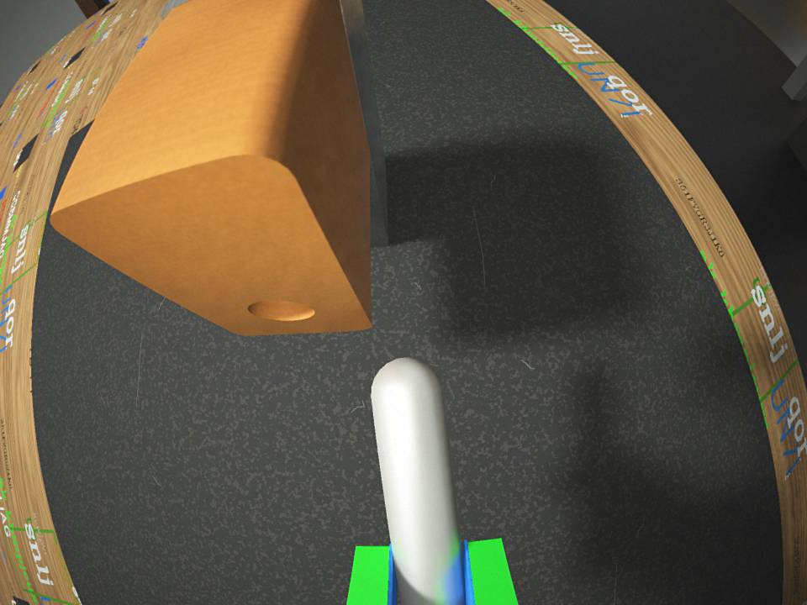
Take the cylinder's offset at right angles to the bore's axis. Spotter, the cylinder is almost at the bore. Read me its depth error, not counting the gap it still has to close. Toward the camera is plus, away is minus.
+5 mm
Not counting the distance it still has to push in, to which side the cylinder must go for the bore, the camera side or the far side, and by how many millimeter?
To the far side, 5 mm.
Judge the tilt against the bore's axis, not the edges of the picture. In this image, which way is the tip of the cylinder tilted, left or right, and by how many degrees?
Left, 5 degrees
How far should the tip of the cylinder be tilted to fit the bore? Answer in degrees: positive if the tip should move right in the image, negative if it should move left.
+5°
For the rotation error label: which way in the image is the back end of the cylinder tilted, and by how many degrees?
Right, 5°
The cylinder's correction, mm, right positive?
-25 mm
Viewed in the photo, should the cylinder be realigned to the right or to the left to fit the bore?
Left
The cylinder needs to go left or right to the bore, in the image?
Left
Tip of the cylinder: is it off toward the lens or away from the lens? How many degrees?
Toward the lens, 5°
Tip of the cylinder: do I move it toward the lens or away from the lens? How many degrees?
Away from the lens, 5°
